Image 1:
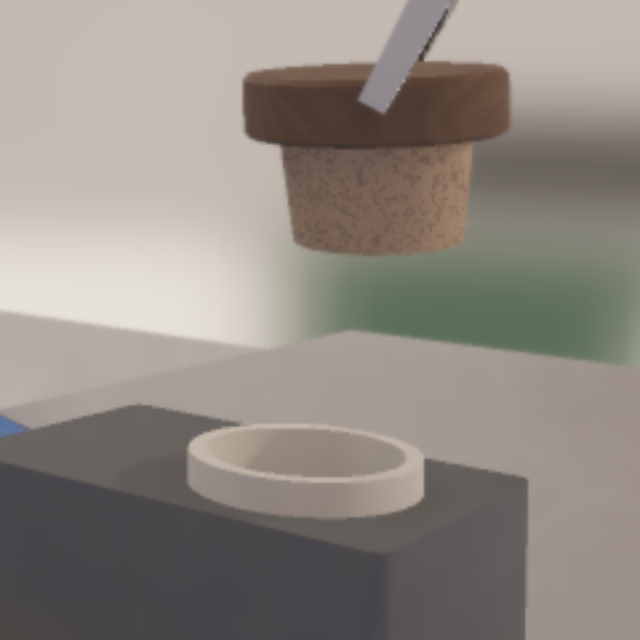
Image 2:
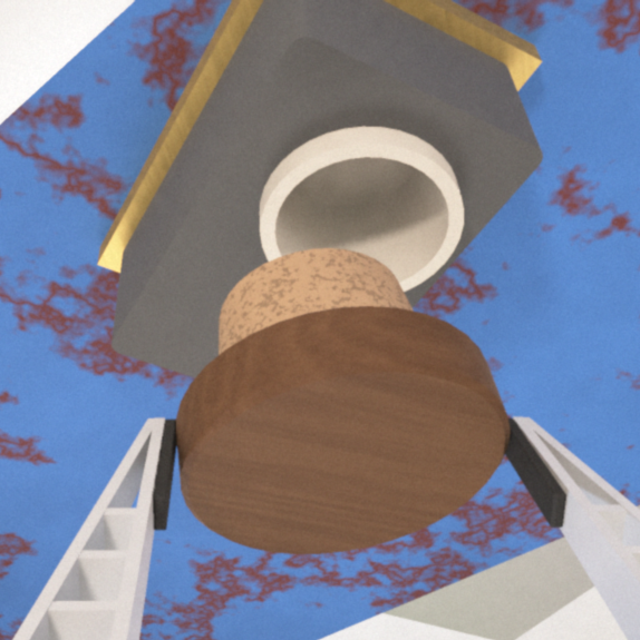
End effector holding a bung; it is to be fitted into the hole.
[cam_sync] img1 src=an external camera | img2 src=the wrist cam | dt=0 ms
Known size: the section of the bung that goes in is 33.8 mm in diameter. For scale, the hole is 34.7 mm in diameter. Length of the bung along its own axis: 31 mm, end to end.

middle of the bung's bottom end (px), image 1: (377,238)
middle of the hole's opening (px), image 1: (305,450)
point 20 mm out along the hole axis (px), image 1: (308,334)
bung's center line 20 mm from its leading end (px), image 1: (375,129)
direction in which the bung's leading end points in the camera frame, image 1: [0.04, 1.00, 0.09]
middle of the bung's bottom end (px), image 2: (311,316)
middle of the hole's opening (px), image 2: (361,229)
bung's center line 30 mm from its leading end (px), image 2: (346,470)
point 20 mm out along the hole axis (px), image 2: (372,298)
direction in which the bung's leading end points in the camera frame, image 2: [-0.14, -0.73, 0.67]
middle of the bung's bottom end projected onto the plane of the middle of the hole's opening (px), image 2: (300,183)
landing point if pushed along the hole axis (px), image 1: (373,438)
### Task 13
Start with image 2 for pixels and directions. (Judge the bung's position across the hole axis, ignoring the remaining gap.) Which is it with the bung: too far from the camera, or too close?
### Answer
Too close to the camera, 13.3 mm.
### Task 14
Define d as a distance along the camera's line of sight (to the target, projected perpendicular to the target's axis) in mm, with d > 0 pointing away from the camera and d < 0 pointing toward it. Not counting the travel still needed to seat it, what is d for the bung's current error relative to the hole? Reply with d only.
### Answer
-13.3
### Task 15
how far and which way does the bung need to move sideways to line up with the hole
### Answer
10.8 mm right
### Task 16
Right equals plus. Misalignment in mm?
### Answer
-10.8 mm
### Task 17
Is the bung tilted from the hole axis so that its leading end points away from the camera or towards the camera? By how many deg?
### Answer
towards, 3.5°
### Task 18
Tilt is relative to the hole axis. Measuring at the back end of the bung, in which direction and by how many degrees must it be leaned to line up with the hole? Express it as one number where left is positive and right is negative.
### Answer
+5.8°
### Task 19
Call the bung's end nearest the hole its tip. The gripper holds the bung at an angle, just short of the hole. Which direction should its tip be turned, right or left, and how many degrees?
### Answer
Right, 5.8 degrees
